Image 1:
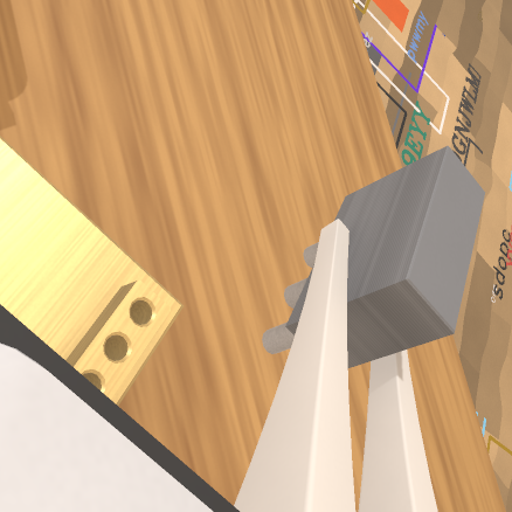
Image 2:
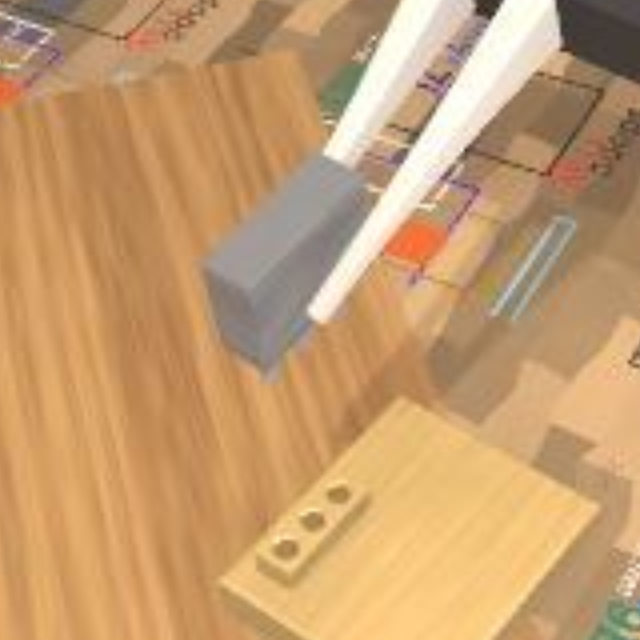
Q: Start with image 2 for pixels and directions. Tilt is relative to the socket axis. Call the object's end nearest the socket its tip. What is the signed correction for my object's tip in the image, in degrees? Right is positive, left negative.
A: -4°
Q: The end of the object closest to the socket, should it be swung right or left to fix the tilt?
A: It should be swung left.
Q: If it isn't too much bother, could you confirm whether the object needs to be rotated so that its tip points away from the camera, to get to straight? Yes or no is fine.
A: No
